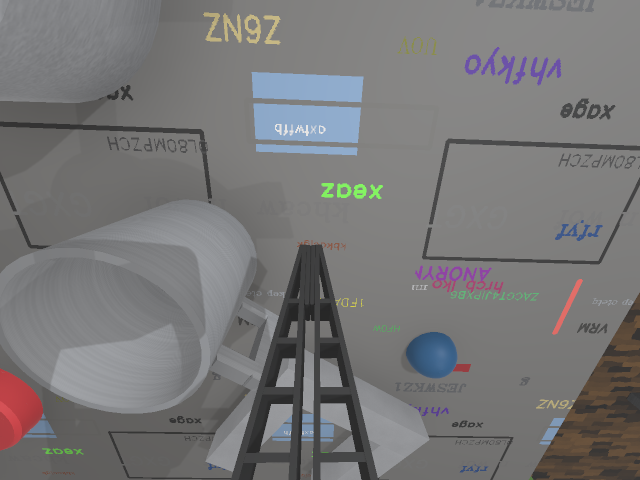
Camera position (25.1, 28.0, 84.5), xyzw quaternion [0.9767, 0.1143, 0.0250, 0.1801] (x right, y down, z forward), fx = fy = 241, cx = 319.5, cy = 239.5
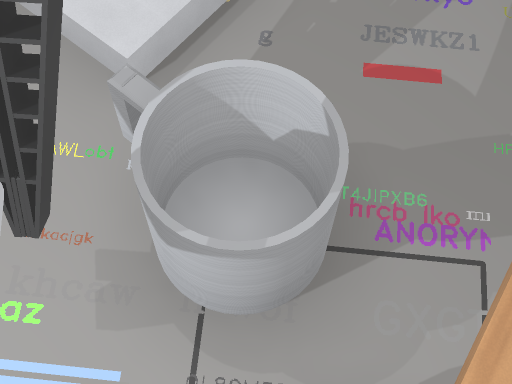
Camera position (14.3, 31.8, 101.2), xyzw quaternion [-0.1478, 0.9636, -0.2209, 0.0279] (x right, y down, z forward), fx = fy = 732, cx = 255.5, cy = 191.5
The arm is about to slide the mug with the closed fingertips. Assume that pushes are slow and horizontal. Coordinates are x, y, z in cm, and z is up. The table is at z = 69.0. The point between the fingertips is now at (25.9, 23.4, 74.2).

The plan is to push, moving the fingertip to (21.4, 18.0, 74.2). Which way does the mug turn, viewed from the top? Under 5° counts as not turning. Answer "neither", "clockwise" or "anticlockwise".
clockwise

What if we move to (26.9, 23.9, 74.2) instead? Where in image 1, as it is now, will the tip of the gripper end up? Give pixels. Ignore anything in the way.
(334, 248)

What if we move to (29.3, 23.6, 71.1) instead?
(368, 242)
